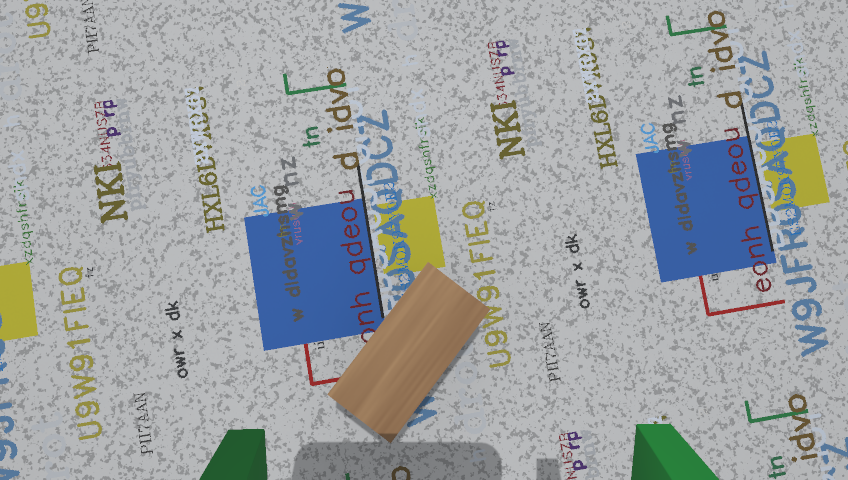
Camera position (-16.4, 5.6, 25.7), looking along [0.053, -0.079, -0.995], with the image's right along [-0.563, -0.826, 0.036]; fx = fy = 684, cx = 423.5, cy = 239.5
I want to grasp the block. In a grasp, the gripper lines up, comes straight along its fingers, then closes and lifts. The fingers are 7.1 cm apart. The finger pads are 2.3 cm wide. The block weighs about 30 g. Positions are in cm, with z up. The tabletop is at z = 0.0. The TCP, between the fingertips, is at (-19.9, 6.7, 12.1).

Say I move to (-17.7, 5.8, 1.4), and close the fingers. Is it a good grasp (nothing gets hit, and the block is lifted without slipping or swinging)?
Yes.

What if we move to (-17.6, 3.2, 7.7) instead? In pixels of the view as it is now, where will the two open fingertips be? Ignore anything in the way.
(362, 288) and (630, 287)

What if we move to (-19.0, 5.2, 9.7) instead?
(320, 385) and (626, 382)

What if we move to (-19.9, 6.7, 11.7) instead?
(271, 478) and (625, 472)

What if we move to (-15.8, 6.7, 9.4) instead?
(193, 305) and (493, 303)

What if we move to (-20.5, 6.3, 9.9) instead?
(316, 470) and (629, 465)

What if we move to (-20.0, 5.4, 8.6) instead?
(341, 416) and (627, 413)

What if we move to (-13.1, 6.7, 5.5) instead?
(183, 228) and (424, 228)
